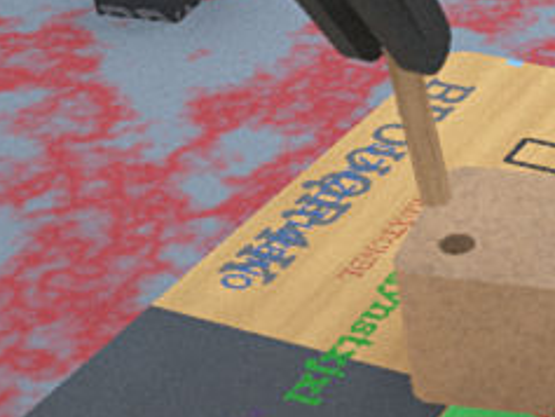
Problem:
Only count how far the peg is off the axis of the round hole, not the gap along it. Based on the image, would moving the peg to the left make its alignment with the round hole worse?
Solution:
Yes

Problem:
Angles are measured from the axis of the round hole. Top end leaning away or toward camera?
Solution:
away

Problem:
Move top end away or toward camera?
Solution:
toward

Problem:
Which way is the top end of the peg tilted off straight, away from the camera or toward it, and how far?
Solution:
Away from the camera, 5 degrees

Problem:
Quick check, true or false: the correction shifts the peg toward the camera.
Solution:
False

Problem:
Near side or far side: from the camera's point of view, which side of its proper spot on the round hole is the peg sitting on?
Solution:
Near side

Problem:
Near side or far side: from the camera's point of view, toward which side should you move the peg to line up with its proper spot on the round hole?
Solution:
Far side

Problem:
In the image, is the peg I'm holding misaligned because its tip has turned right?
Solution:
Yes

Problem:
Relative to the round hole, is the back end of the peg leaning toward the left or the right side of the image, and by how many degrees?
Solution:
Toward the left side, 6 degrees
